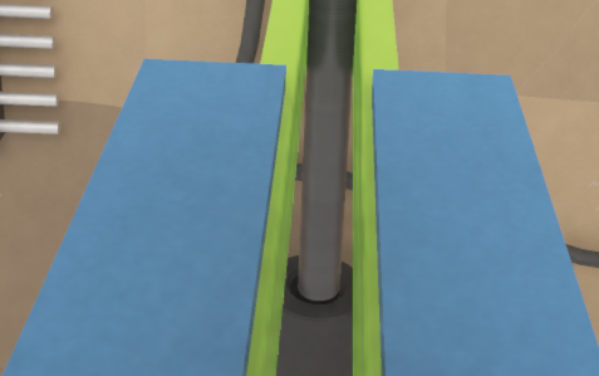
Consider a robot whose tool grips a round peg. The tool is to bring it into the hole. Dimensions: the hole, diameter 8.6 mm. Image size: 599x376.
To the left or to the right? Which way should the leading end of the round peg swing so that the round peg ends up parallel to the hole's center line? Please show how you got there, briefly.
Leading end at [318, 286]
30 mm back along its center line: [326, 126]
If it were straight, that would be at [343, 124]
The difference has a component of 15.9 px to the left
At about 6.62 px/mm, that's 15.9 / 6.62 = 2.4 mm
Its tail end leans asin(2.4 / 30) = 5° that way, so its leading end points to the right
So: Left
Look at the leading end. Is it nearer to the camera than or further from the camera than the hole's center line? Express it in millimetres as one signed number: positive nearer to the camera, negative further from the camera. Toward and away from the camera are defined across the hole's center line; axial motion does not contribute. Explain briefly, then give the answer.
Leading end at [318, 286], hole at [316, 284]
Gap along the axis ≈ 2.2 mm
Pushed straight in, it lands at [317, 297]
Its miss has a component of 12.5 px nearer to the camera
Scale that way ≈ 3.92 px/mm
Offset = 12.5 / 3.92 = 3.2 mm
So: 3.2
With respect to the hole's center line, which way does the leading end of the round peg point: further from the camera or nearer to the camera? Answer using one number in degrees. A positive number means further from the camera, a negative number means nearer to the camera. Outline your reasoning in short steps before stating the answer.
If it were straight, the round peg would be seen about 52° from end-on
It's seen about 50° from end-on
Its tail end leans 52 - 50 = 2° nearer to the camera, so its leading end points further from the camera
So: 2
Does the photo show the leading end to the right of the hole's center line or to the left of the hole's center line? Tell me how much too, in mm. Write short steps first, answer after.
Leading end at [318, 286], hole at [316, 284]
Gap along the axis ≈ 2.2 mm
Pushed straight in, it lands at [317, 297]
Its miss has a component of 2.8 px to the right
Scale that way ≈ 6.06 px/mm
Offset = 2.8 / 6.06 = 0.5 mm
So: 0.5 mm right
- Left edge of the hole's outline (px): [290, 281]
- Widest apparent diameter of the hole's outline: 51 px
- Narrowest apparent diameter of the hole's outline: 33 px
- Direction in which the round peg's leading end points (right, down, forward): [-0.07, 0.92, 0.39]
